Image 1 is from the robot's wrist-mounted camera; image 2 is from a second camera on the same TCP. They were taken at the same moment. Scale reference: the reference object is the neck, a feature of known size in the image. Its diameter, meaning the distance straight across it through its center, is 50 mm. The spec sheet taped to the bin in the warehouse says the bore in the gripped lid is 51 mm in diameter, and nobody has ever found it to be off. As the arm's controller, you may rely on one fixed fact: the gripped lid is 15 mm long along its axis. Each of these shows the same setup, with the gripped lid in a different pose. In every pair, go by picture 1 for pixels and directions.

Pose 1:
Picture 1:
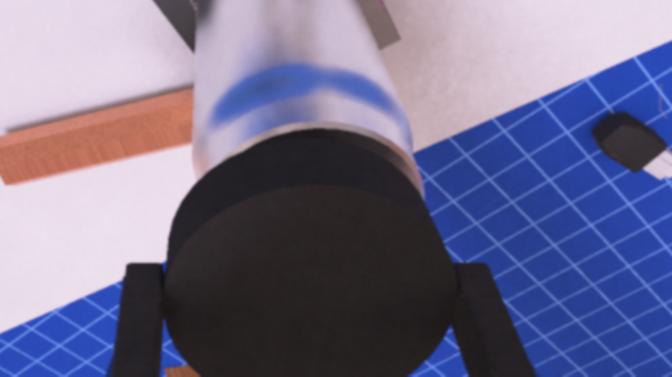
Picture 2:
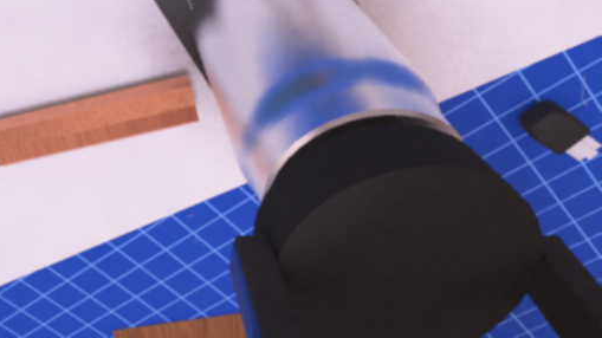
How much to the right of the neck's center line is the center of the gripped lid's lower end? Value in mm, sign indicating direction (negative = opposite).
-4
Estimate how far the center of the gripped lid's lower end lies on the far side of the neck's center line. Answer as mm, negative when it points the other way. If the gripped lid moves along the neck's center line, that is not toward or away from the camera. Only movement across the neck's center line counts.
-3
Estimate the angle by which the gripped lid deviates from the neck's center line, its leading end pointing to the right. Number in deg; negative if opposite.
-1
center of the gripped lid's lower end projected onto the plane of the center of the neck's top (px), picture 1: (292, 207)

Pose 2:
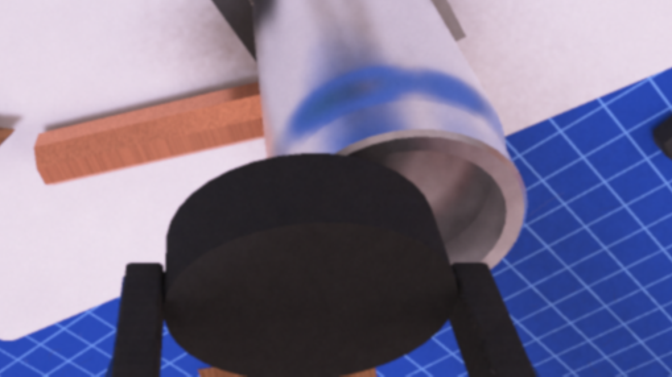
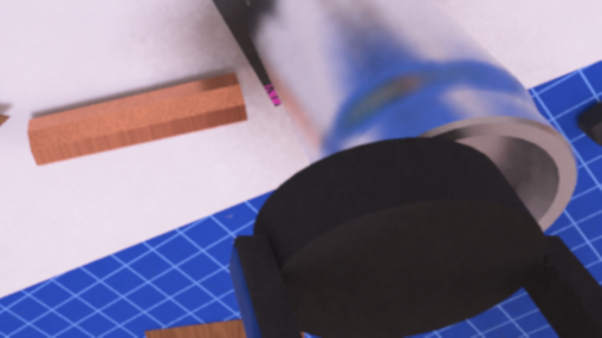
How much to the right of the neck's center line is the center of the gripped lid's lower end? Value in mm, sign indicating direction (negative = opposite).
-22
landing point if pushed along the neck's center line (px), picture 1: (296, 227)

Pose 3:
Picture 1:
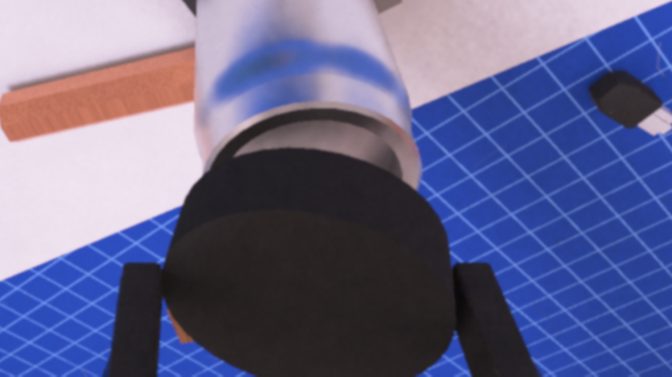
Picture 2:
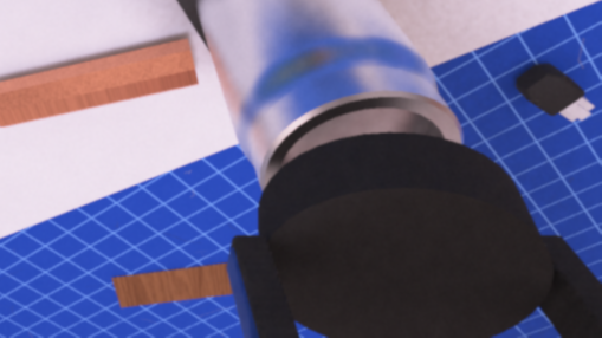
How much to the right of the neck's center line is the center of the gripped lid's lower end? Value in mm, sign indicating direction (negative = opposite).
-2
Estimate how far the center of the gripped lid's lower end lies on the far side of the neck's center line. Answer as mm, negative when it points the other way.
-3
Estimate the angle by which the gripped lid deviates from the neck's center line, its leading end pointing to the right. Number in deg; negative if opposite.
12
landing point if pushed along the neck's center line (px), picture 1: (299, 178)
